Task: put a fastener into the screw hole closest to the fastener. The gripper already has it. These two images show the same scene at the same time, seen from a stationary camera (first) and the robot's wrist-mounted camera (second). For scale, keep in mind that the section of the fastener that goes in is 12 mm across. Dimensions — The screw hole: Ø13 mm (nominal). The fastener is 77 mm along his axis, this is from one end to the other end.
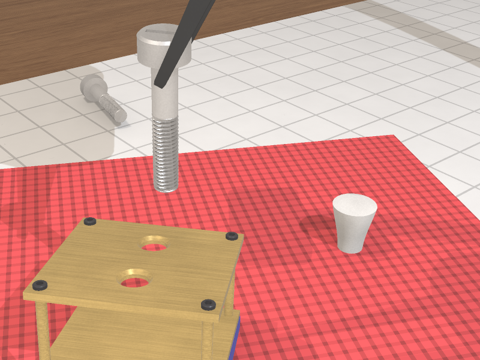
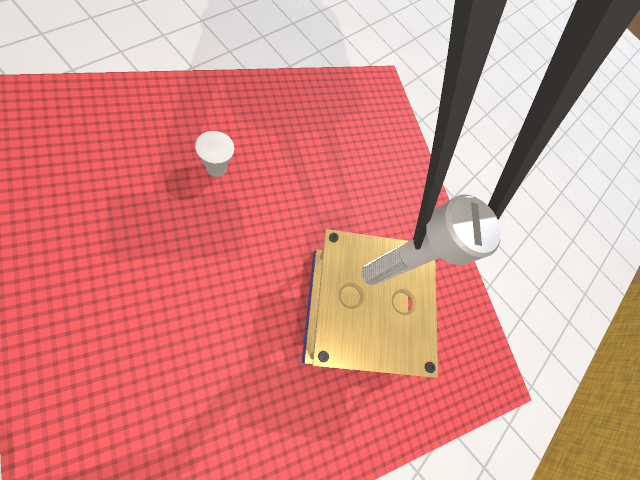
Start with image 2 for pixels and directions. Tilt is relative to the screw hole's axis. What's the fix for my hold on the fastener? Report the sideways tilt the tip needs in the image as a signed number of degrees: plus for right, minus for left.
10°
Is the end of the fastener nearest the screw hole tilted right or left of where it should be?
left
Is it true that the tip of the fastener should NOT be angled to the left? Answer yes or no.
yes
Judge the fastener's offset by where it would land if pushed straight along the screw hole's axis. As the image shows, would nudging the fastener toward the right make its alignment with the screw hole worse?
Yes
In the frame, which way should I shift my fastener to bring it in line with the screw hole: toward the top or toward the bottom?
bottom
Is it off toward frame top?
Yes
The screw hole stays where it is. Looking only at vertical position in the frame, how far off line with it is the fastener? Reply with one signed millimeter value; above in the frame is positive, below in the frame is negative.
+6.2 mm
